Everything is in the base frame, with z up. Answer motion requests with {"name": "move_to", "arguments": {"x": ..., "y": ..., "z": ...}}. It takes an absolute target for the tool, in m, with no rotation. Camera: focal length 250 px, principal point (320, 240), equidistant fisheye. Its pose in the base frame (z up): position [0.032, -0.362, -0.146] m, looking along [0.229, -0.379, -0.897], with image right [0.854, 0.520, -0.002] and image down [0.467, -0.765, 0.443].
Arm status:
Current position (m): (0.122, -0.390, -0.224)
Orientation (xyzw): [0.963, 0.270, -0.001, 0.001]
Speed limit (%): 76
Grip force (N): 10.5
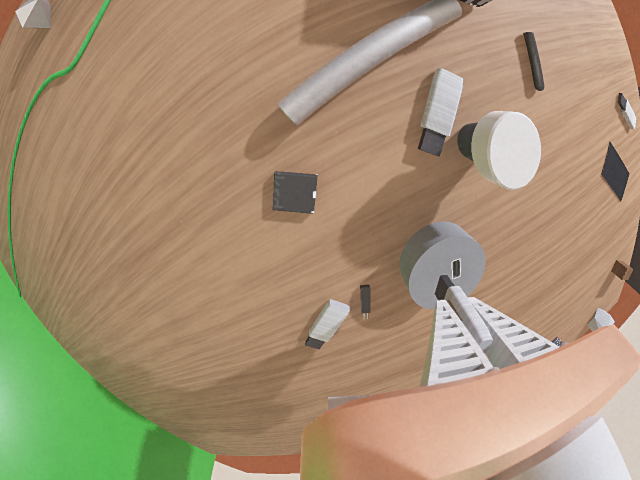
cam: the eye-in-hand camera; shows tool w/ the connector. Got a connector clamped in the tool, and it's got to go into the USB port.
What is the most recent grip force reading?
10.5 N
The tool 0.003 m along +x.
{"name": "move_to", "arguments": {"x": 0.125, "y": -0.390, "z": -0.224}}
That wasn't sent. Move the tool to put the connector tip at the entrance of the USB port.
{"name": "move_to", "arguments": {"x": 0.136, "y": -0.381, "z": -0.237}}
